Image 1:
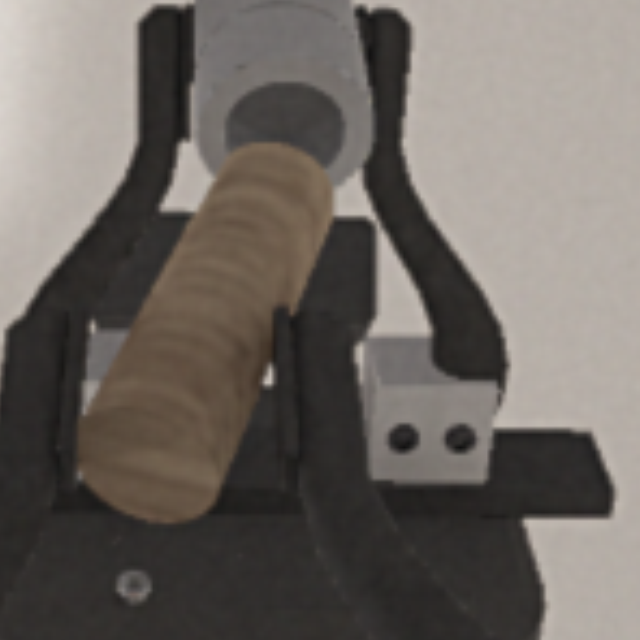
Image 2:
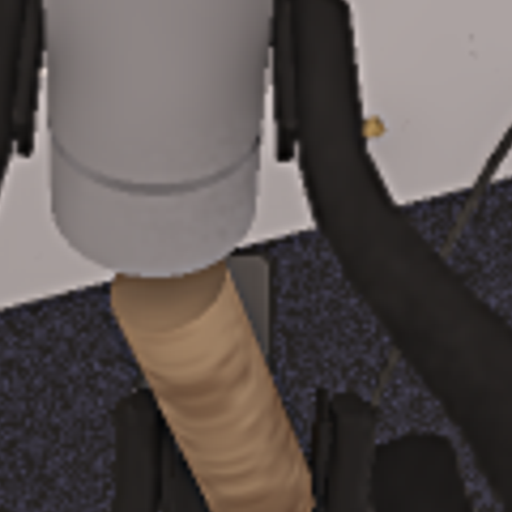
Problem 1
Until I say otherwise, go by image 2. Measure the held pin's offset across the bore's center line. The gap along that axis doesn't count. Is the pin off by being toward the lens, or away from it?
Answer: Away from the lens, 1.4 mm.
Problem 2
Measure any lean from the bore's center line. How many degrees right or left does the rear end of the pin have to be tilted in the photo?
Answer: 18° left.
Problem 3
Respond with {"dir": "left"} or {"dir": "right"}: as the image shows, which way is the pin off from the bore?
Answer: {"dir": "right"}
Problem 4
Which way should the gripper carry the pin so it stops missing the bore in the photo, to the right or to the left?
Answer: It should carry it to the left.
